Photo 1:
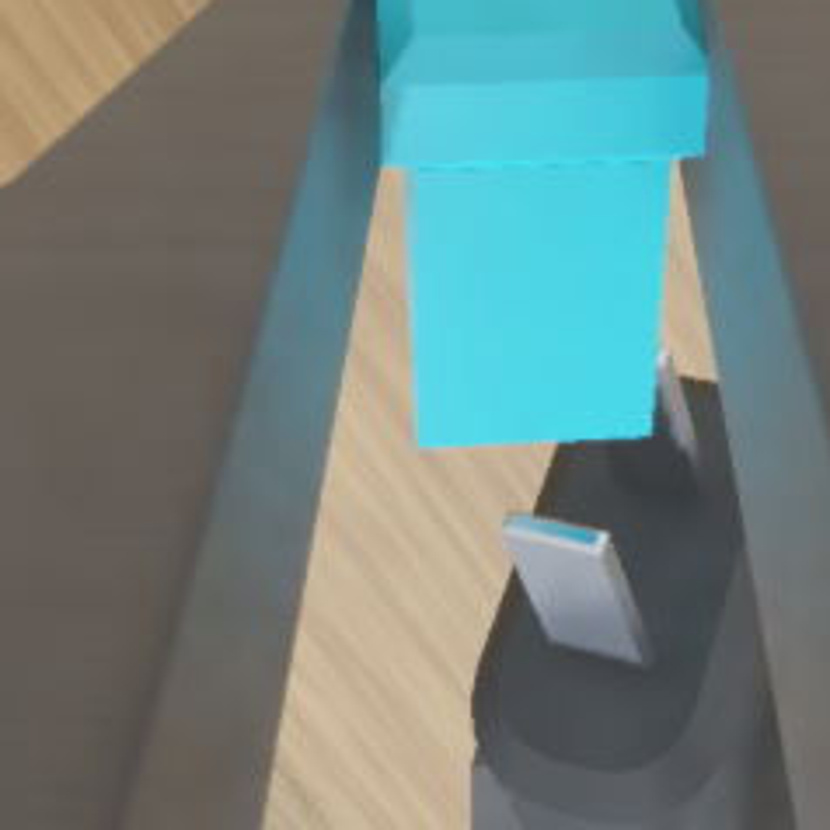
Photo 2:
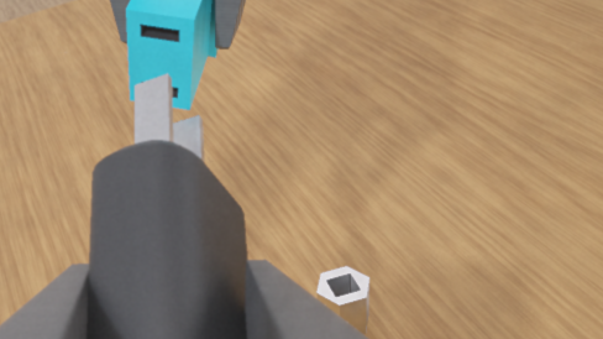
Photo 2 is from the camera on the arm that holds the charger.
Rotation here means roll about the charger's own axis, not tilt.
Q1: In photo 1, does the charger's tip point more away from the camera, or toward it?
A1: Toward

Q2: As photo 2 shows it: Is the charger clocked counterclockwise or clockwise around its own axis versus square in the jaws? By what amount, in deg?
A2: Counterclockwise, 26 deg

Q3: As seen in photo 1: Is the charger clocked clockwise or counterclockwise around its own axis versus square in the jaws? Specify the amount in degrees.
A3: Clockwise, 26 deg

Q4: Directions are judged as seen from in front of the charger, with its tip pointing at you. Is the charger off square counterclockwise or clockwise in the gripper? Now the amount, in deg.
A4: Clockwise, 26 deg
